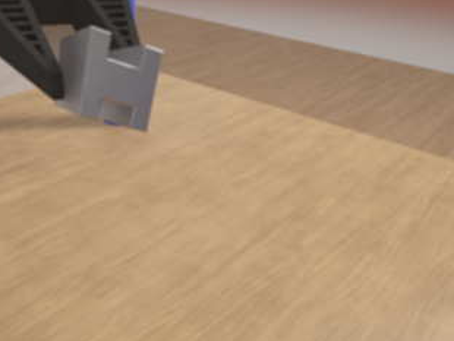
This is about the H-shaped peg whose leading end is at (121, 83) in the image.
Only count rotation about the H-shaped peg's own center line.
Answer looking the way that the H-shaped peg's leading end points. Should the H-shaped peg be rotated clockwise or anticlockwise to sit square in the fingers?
Clockwise
